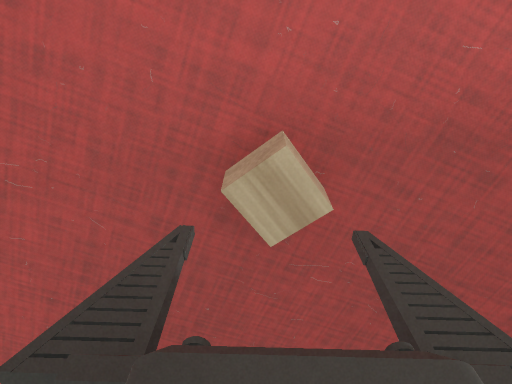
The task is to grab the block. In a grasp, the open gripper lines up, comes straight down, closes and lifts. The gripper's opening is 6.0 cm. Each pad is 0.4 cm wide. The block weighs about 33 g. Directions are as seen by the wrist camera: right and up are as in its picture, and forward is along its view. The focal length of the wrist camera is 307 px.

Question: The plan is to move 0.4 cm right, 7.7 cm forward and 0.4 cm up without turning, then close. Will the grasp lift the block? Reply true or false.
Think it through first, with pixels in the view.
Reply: Open fingertips: (225, 208) and (320, 211)
Their height above the table: 0.8 cm
Way in: clear.
The fingers overlap it by 2.0 cm from their tips.
They meet a corner or a slope.
That's too steep for friction to hold.
Answer: false
